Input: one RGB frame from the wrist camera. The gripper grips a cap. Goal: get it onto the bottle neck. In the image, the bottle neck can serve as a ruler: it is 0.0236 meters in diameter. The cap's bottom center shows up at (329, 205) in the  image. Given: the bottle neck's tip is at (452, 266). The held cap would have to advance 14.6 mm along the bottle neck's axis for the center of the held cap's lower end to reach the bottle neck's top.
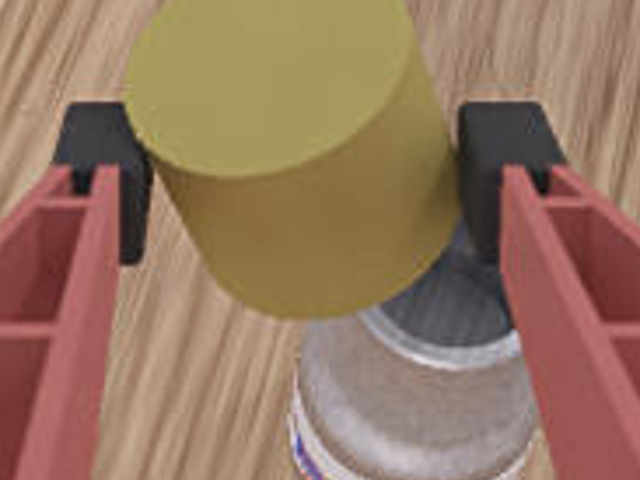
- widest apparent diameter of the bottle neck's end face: 209 px
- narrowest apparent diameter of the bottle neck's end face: 182 px
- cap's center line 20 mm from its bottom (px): (275, 80)
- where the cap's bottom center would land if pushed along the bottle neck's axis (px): (318, 272)
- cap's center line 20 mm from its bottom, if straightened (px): (346, 98)

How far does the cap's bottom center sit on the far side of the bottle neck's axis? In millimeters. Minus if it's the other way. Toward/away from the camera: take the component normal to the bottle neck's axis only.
-4.5

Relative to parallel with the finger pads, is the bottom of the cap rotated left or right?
right

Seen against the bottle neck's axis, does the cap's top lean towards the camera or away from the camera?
away

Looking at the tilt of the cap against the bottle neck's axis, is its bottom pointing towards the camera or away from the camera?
towards

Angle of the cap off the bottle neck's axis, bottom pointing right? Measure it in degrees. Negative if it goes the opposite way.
21

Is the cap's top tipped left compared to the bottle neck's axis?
yes
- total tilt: 21 degrees
